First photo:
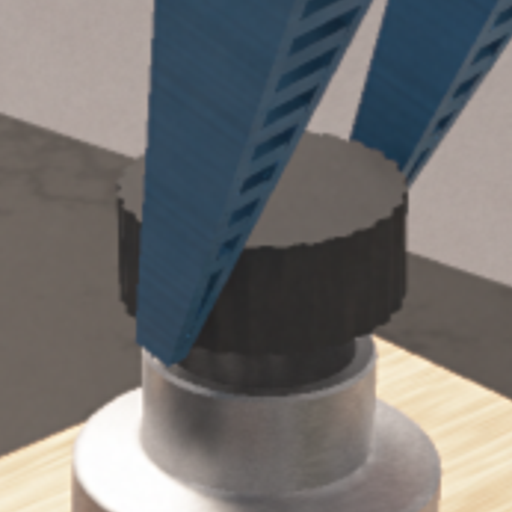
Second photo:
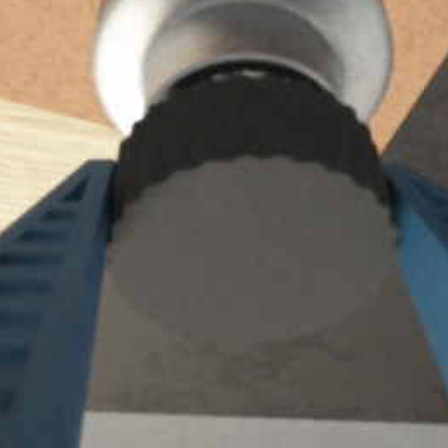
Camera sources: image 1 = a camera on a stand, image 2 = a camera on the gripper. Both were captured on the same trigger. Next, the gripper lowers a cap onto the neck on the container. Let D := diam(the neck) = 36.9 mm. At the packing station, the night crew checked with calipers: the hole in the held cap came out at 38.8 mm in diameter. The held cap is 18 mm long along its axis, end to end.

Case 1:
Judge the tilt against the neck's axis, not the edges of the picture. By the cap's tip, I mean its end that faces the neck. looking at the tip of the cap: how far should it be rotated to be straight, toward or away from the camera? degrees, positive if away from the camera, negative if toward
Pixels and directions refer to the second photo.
+2°

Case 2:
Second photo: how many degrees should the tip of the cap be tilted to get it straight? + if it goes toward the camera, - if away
-2°

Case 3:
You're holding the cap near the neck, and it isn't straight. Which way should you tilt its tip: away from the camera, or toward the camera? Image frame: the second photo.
away
